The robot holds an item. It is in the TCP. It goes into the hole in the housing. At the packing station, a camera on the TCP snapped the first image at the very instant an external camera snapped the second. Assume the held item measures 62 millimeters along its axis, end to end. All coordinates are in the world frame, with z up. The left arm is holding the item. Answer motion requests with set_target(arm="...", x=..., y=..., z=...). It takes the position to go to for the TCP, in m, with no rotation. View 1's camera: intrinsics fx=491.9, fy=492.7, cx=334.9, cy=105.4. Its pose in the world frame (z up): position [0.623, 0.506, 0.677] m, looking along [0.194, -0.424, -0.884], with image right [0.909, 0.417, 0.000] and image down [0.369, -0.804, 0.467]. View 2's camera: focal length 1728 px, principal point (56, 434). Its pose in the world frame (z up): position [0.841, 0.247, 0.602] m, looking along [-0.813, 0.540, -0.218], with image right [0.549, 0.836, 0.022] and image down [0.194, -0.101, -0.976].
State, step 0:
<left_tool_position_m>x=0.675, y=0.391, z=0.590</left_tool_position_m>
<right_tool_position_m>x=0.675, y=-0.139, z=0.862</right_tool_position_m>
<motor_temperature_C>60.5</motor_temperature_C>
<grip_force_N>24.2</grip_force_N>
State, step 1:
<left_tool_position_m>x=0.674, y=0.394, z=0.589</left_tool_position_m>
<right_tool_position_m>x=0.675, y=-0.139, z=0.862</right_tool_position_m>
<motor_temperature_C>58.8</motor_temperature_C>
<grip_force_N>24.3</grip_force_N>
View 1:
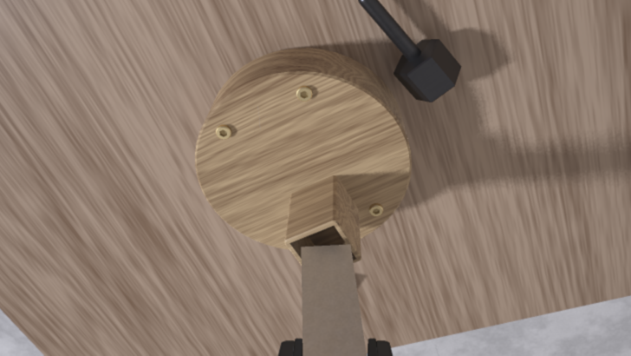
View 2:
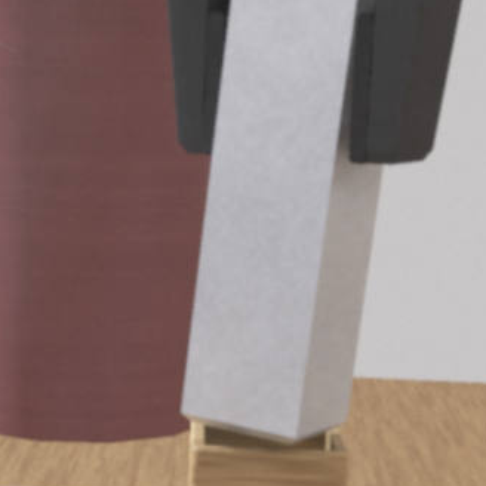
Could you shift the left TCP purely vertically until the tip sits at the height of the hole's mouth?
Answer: set_target(arm="left", x=0.674, y=0.394, z=0.587)
